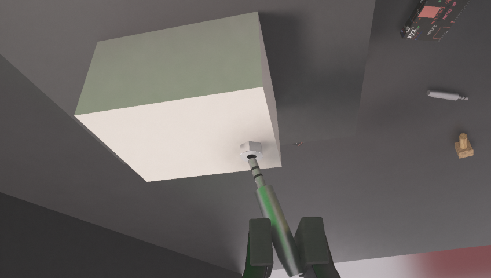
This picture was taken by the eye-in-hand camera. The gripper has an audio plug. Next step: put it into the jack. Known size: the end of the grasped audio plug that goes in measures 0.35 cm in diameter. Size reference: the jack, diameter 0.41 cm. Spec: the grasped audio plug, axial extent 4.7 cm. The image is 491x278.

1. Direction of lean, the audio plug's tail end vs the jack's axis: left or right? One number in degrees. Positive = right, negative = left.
+17
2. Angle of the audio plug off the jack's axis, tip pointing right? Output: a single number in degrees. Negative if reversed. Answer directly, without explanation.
-17
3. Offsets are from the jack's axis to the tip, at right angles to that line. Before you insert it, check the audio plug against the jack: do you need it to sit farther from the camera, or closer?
Farther
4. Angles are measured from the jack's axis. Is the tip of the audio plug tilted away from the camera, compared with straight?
No
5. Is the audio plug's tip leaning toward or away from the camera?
It's leaning toward the camera.
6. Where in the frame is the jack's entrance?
(251, 156)
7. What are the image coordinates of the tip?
(251, 159)
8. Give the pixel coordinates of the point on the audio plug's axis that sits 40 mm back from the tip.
(289, 256)
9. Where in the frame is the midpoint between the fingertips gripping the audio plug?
(283, 228)
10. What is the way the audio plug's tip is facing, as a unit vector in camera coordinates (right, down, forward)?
[-0.32, -0.81, 0.49]
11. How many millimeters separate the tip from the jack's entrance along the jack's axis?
3 mm
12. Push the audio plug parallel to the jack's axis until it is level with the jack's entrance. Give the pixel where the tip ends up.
(251, 152)
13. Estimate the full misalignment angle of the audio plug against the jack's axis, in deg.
17°
